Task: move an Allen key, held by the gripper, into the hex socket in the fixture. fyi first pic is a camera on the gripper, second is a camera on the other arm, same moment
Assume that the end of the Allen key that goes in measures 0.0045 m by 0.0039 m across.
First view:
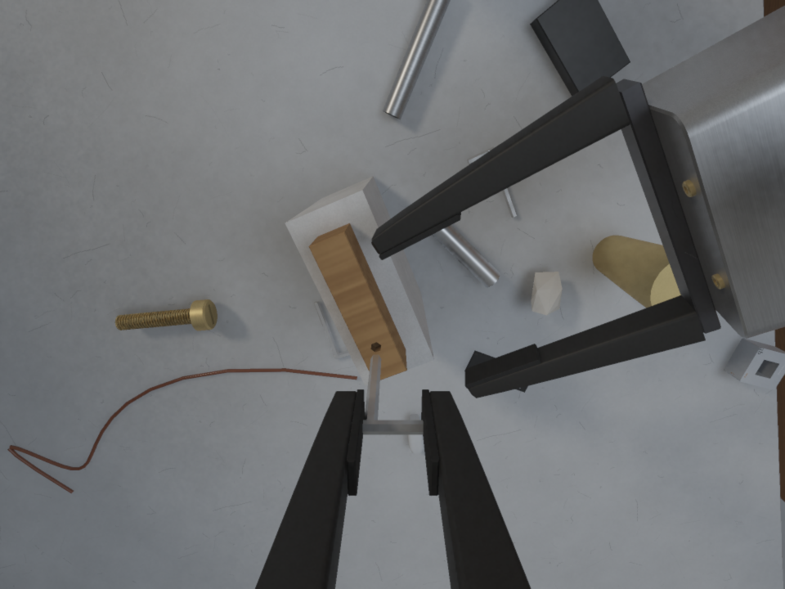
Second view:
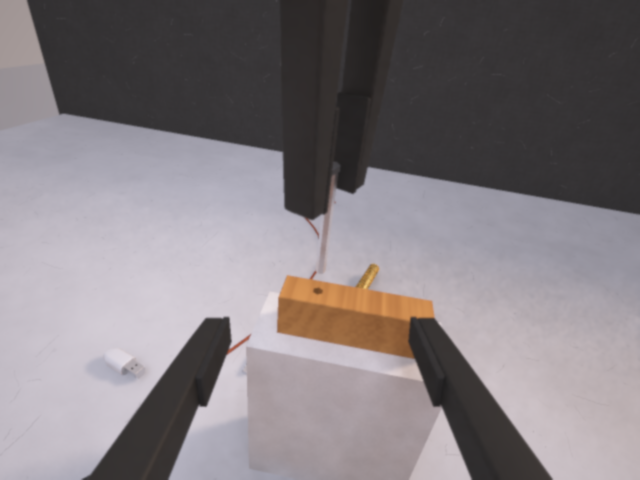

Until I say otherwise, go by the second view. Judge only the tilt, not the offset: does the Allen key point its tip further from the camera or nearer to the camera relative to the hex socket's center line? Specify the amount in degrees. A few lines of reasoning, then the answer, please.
Tip at [320, 271]
20 mm back along its center line: [324, 232]
If it were straight, that would be at [324, 232]
The difference has a component of 0.0 px nearer to the camera
At about 1.26 px/mm, that's 0.0 / 1.26 = 0.0 mm
Its tail end leans asin(0.0 / 20) = 0° that way
Final answer: 0°
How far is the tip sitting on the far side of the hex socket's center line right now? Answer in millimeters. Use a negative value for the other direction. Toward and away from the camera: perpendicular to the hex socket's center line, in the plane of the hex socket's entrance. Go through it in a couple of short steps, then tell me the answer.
The second view: tip at [320, 271], hex socket at [317, 290]
The first view: tip at [376, 358], hex socket at [376, 347]
Let g be the gap along the axis, d the offset away from the second view's camera, and s the offset to the right in the second view
s ≈ 0.1 mm
In the second view it looks 8.6 mm out along the axis: 0.76 g + 0.65 d = 8.6
In the first view it looks 0.4 mm across the axis (right is positive): -0.84 d - 0.54 s = 0.4
Solving: g = 11.8 mm, d = -0.5 mm
Final answer: -0.5
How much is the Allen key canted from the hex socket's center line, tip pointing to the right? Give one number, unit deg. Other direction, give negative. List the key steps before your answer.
Tip at [320, 271]
20 mm back along its center line: [324, 232]
If it were straight, that would be at [324, 232]
The difference has a component of 0.1 px to the right
At about 2.43 px/mm, that's 0.1 / 2.43 = 0.0 mm
Its tail end leans asin(0.0 / 20) = 0° that way
Final answer: 0
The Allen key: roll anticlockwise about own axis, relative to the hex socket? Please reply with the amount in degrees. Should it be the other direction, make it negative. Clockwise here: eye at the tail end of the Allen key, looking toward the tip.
-22
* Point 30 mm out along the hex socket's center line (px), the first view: [373, 381]
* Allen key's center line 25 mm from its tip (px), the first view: [373, 389]
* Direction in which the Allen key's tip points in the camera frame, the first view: [0.00, -0.33, 0.94]
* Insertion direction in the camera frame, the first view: [0.00, -0.33, 0.94]
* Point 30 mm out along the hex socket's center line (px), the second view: [324, 235]
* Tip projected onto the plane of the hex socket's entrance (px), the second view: [318, 291]
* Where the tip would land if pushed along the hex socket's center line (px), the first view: [377, 346]
